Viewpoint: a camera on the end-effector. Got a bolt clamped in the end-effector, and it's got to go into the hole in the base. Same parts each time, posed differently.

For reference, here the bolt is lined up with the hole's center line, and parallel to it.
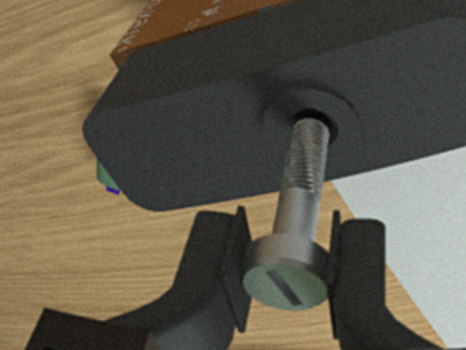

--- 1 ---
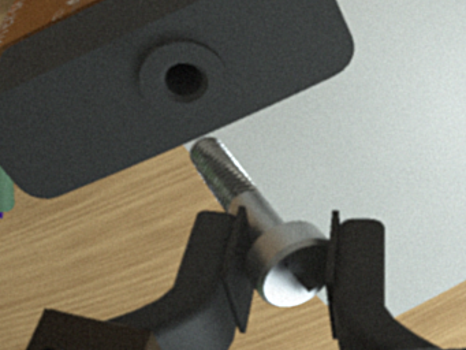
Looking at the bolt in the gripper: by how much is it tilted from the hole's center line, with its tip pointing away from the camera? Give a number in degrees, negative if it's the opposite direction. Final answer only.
4
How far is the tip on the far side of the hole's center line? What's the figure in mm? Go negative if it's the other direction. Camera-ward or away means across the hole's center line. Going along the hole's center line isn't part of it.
6
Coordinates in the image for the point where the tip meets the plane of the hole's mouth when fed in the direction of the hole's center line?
(201,102)

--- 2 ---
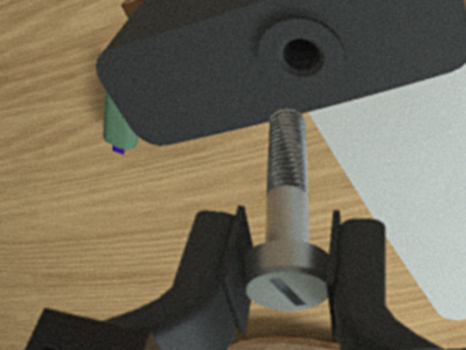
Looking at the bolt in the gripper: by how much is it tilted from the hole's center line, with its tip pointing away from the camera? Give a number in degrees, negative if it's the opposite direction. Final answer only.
-4
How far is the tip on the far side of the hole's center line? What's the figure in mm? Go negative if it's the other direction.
1
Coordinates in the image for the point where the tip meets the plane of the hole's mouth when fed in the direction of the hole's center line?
(301,62)

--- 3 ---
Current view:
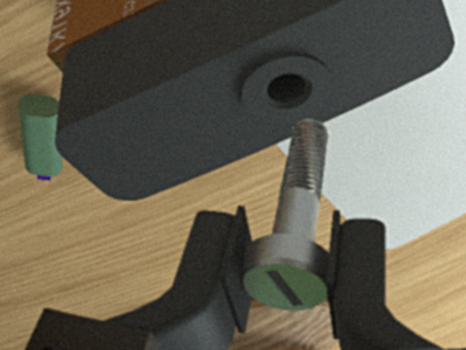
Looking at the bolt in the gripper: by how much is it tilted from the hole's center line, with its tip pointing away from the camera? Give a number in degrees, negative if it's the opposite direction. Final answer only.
13
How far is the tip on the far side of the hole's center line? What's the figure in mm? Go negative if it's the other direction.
0
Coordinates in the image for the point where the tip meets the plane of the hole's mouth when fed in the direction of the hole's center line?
(297,89)

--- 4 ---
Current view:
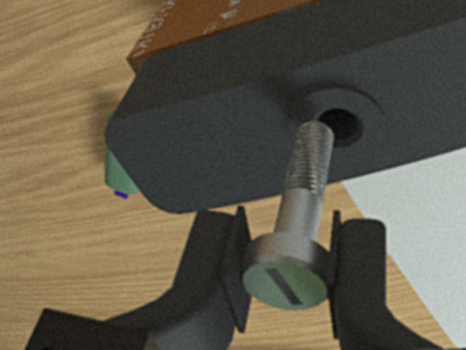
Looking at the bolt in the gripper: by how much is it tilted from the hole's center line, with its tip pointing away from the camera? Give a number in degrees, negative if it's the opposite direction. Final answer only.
1
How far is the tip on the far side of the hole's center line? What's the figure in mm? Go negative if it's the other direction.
0
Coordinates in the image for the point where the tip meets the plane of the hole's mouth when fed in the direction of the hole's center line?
(316,124)
